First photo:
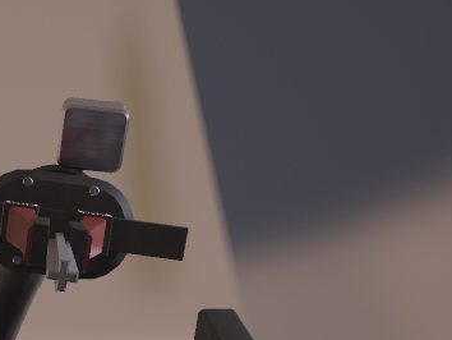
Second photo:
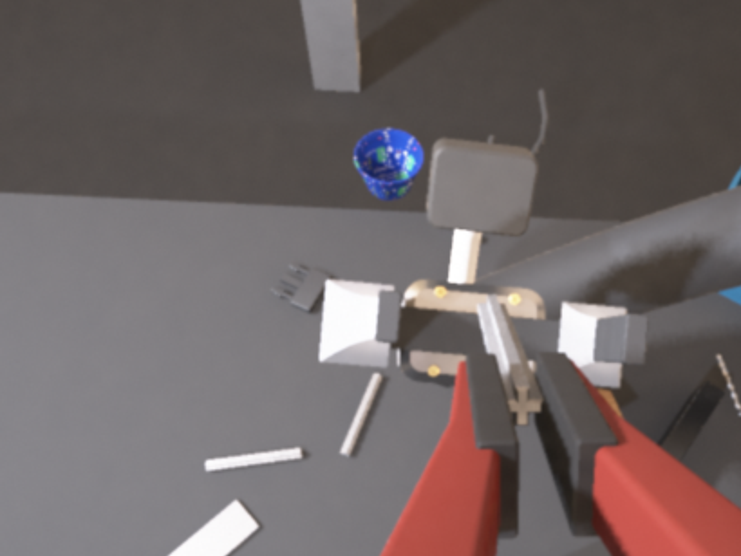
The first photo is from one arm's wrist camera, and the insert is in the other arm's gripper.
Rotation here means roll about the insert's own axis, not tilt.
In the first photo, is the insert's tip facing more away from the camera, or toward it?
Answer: toward

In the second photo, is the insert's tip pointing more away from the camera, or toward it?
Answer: away
